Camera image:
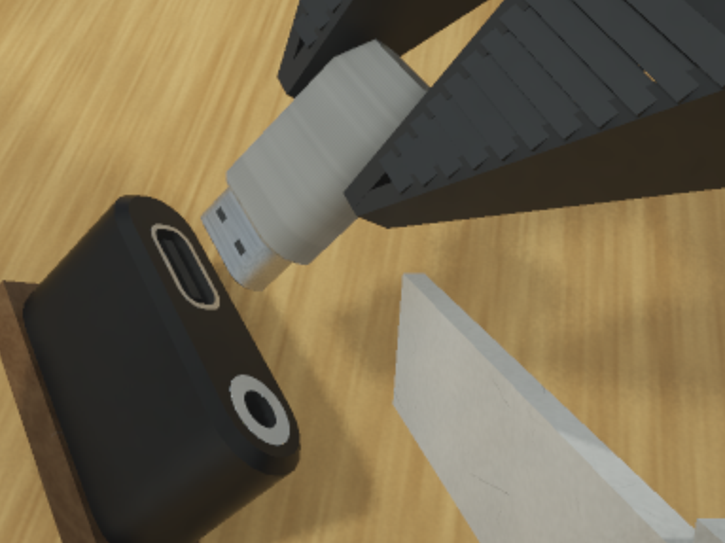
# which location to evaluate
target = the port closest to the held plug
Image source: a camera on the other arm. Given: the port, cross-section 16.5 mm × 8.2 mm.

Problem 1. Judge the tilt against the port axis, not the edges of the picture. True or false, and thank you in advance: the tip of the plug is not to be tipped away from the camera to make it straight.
False

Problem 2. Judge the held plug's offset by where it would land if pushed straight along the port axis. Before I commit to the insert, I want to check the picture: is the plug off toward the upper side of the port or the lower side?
It's off toward the lower side in the picture.

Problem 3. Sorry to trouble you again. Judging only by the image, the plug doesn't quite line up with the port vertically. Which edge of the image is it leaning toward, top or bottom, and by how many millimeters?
Bottom, 4 mm

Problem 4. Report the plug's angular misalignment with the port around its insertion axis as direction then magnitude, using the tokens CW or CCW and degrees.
CW 7

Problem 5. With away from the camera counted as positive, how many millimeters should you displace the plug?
9 mm

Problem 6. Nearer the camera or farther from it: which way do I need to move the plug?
Farther from it.
